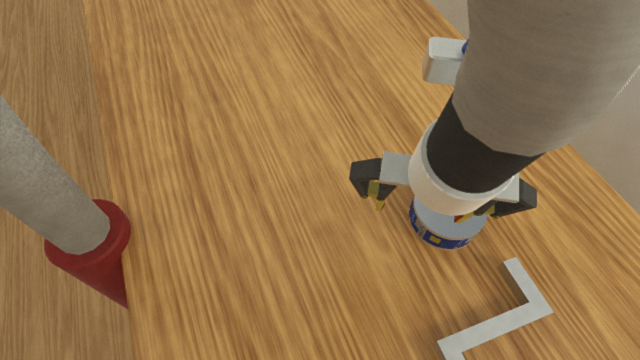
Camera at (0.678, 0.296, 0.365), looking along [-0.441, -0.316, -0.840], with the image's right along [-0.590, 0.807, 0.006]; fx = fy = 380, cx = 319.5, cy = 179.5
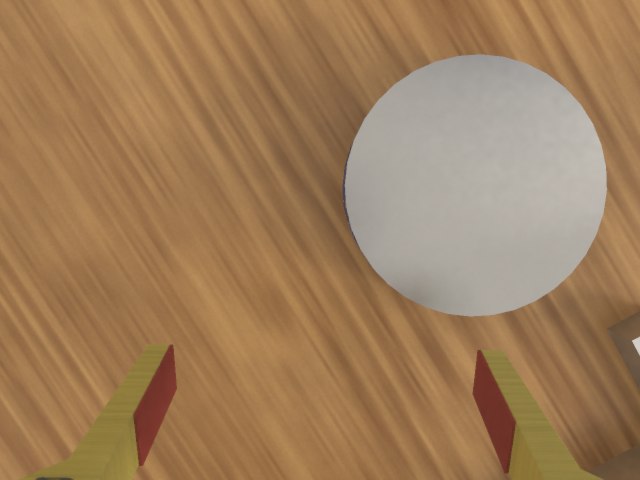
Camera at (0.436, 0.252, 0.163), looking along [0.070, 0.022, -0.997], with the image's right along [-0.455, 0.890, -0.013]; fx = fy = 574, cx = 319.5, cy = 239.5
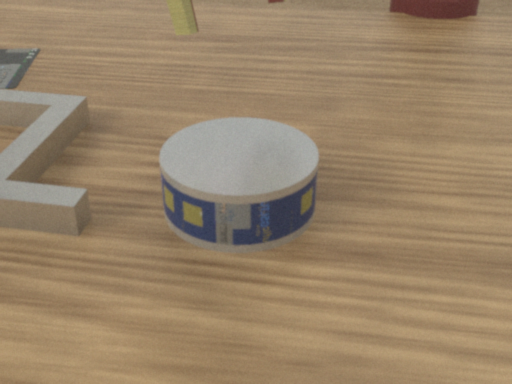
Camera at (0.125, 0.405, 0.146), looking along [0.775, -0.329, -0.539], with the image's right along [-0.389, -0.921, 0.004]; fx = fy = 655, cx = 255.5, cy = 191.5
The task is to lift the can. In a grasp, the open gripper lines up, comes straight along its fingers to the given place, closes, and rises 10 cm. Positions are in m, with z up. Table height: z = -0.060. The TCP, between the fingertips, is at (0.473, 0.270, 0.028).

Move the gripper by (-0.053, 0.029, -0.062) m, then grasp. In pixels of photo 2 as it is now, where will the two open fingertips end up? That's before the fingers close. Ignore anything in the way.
(365, 217) and (576, 220)

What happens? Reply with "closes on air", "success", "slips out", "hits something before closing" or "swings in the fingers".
hits something before closing

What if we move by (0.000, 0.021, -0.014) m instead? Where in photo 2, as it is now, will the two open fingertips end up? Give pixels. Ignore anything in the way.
(260, 388) and (531, 393)
